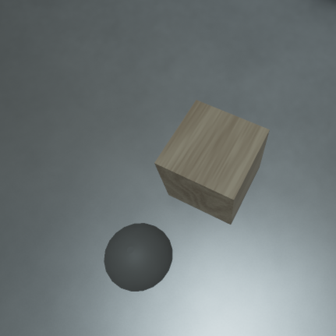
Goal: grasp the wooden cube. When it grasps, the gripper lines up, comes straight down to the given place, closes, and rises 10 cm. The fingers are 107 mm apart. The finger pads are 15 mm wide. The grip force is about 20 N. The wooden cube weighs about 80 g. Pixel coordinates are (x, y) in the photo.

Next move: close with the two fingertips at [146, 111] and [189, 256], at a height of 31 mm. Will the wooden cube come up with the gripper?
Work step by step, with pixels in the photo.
Way in: clear.
The fingers overlap it by 20 mm from their tips.
They meet a corner or a slope.
That's too steep for friction to hold.
Answer: No
